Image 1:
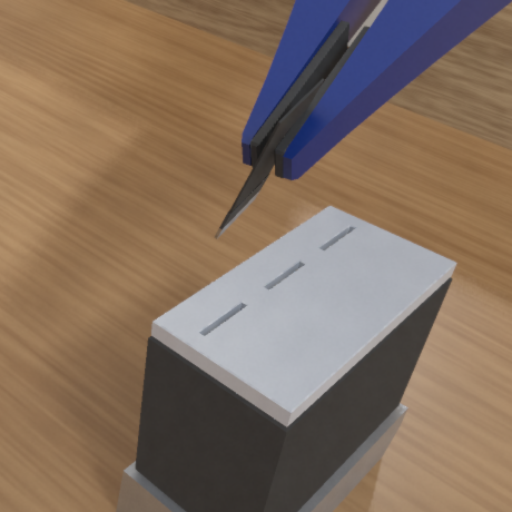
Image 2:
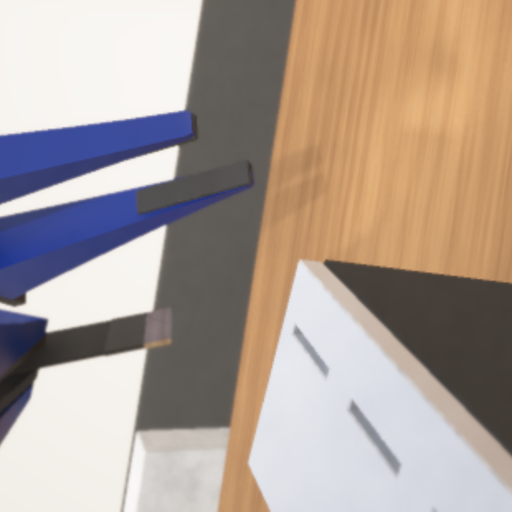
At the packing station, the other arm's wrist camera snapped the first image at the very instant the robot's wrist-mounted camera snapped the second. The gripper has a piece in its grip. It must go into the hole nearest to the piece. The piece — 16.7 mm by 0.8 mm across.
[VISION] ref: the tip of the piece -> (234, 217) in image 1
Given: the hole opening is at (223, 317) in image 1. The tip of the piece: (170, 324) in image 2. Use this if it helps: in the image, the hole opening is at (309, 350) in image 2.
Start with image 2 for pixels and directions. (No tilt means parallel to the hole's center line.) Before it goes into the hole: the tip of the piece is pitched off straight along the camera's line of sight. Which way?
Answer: Toward the lens
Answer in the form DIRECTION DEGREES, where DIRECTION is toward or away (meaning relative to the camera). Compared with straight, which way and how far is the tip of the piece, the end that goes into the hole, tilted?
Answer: toward 18
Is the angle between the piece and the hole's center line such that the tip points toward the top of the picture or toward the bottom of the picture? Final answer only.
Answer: up
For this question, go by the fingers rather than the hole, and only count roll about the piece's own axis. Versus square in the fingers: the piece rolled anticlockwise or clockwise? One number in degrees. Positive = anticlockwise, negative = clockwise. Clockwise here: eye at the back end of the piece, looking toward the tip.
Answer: -2
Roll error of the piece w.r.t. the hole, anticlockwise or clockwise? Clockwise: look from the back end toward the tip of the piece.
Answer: anticlockwise
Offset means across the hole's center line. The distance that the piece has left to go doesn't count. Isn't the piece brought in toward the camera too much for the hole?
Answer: Yes
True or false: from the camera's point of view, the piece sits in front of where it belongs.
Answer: True
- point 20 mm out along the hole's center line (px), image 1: (235, 254)
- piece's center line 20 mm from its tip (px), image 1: (265, 164)
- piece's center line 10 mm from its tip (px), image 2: (108, 336)
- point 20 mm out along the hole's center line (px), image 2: (203, 341)
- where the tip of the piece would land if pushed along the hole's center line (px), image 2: (320, 337)
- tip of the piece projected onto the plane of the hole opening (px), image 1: (219, 306)
